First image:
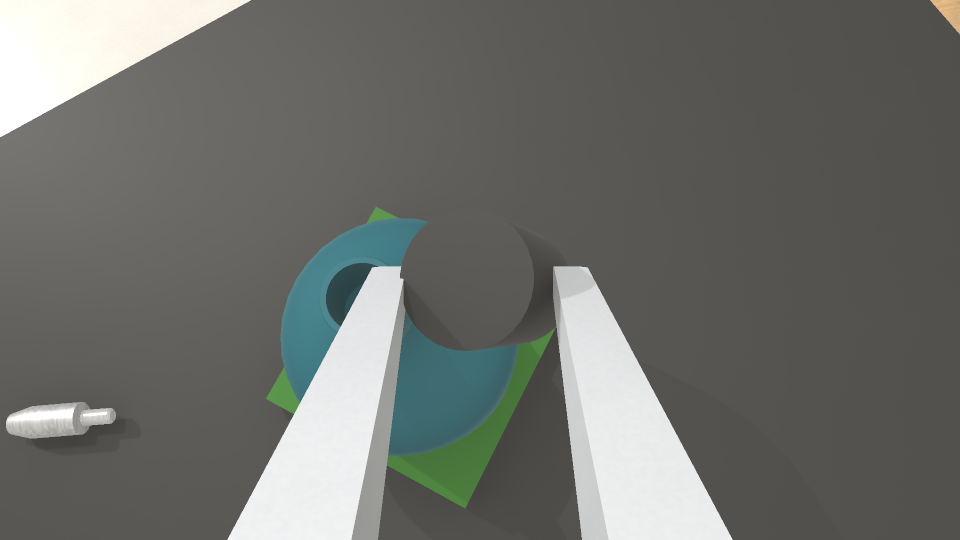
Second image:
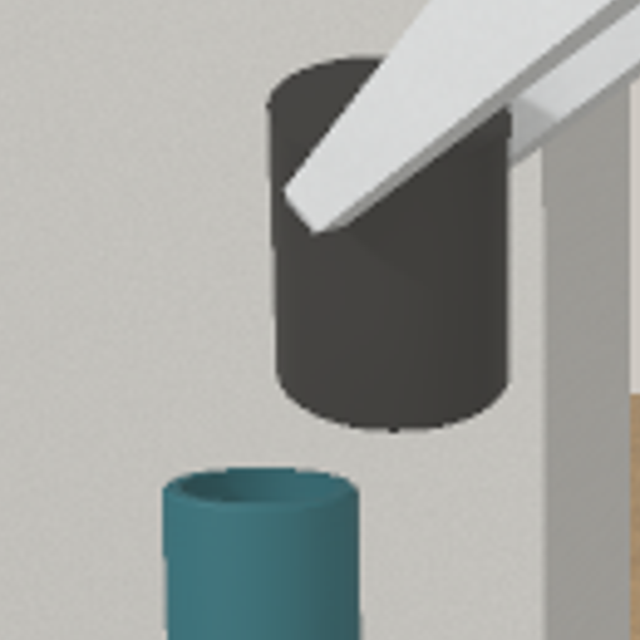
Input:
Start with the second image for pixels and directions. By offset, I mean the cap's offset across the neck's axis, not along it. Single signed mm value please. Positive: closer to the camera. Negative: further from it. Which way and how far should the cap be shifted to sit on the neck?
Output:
28

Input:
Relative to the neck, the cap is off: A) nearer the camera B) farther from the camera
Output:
B

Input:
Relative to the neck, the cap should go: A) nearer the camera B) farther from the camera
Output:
A

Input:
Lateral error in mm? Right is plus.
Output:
12 mm

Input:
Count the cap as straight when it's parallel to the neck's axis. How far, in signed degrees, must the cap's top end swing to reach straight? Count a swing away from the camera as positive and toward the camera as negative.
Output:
+19.6°

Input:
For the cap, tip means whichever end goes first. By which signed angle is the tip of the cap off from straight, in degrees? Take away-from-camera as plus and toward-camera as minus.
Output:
+19.6°
